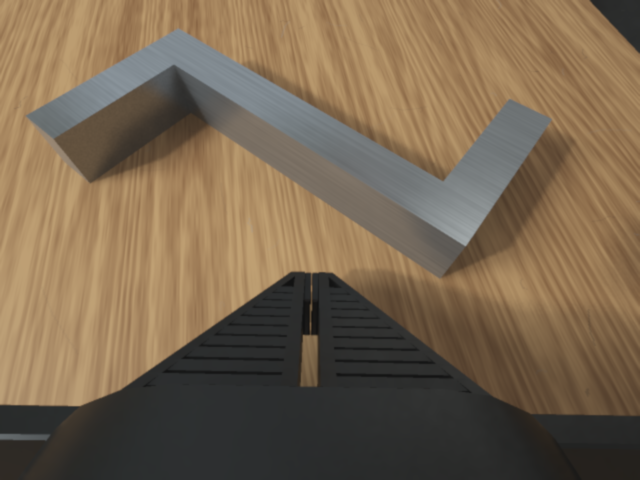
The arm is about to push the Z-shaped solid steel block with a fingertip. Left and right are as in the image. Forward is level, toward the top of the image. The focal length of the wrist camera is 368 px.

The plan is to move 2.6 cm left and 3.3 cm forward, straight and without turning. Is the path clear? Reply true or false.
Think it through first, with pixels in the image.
Path of the gripper's tip: [311, 288] to [235, 198]
Height above the table: 1.3 cm to 1.3 cm
Nothing is in the way.
Answer: true
